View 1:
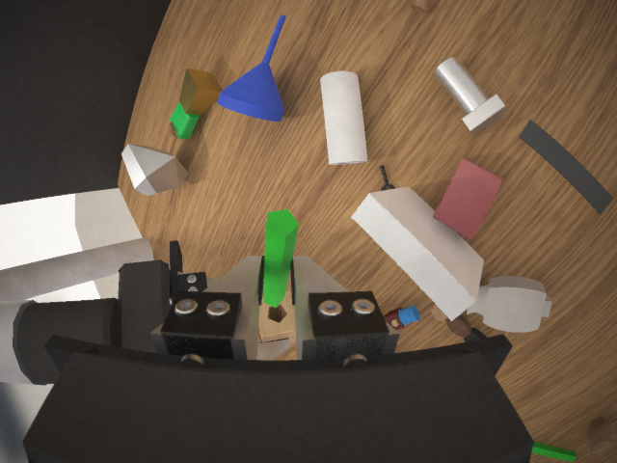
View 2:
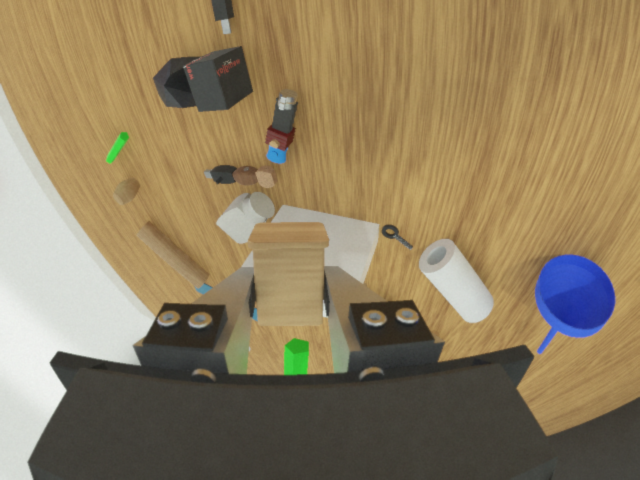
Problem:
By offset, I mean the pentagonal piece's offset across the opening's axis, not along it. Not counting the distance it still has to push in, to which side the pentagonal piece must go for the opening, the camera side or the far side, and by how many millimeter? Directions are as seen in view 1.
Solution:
To the camera side, 2.5 mm.
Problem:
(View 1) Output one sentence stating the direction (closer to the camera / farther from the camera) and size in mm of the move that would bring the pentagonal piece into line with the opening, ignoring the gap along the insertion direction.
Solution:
Move it 2.5 mm closer to the camera.
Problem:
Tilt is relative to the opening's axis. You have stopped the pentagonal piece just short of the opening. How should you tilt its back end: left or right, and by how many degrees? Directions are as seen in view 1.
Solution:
Left, 4°
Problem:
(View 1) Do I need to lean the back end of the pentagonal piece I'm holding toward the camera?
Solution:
No.
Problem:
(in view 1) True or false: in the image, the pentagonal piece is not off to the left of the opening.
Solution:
False
